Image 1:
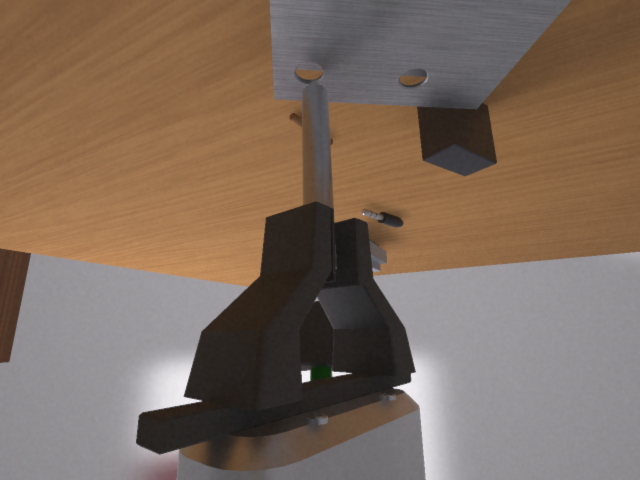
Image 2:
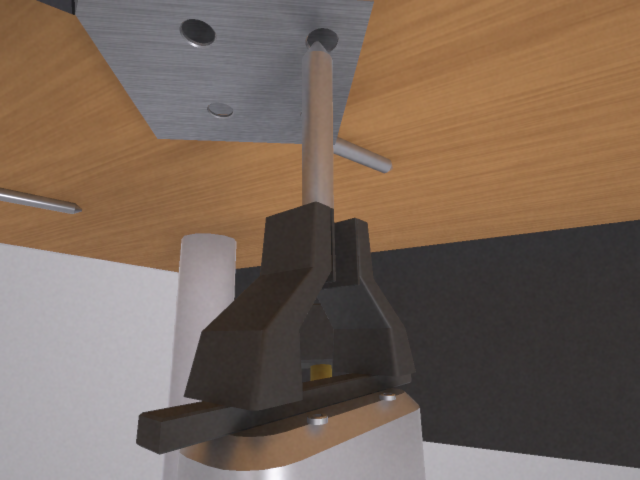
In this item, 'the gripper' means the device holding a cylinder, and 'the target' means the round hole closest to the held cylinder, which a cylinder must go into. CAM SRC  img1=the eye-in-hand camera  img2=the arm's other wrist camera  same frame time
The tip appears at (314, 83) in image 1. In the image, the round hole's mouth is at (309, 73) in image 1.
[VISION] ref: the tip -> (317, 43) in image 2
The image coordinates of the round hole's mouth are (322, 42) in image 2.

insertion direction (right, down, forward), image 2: [-0.02, -0.97, 0.25]
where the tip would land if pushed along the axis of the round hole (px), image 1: (314, 77)

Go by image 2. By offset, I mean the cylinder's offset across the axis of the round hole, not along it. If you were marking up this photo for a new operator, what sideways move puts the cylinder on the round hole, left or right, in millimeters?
Right, 2.0 mm

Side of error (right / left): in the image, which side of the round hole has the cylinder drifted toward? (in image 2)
Left
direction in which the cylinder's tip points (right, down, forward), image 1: [-0.03, -0.92, 0.39]

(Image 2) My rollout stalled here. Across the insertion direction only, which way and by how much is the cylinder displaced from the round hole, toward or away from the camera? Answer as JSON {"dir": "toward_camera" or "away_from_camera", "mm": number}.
{"dir": "toward_camera", "mm": 2.3}

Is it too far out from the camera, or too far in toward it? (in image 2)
Too far in toward the camera, 2.3 mm.
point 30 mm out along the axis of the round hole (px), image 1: (310, 138)
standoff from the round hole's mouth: 2.8 mm
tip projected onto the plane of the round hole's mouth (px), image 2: (316, 37)

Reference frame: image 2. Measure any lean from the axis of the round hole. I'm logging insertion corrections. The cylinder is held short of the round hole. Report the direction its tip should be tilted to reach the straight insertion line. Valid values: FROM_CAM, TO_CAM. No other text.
FROM_CAM

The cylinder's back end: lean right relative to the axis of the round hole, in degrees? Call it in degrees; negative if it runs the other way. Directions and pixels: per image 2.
-1
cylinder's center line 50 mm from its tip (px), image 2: (317, 180)
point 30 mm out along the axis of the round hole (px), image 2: (324, 114)
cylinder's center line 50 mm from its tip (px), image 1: (317, 186)
